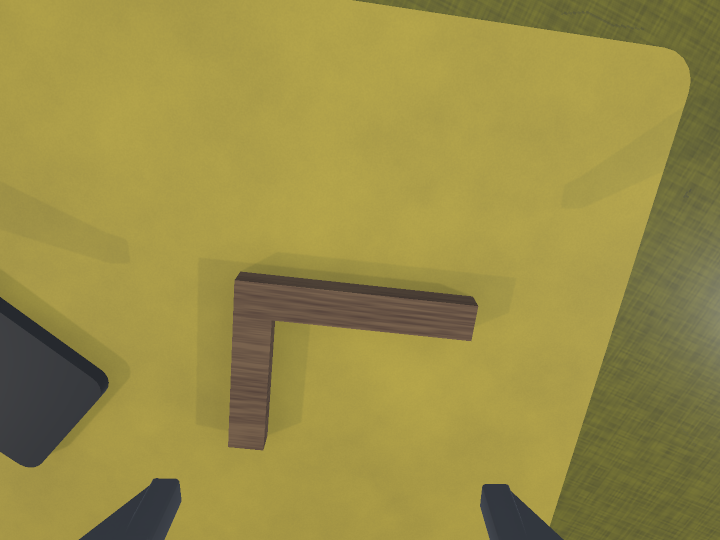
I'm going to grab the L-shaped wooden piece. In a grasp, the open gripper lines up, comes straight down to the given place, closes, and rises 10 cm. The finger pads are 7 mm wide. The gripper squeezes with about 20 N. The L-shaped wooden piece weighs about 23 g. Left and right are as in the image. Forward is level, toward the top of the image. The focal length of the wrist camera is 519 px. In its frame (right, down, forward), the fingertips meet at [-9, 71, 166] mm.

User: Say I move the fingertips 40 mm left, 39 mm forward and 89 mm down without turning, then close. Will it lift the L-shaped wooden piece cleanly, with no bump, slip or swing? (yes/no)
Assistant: no
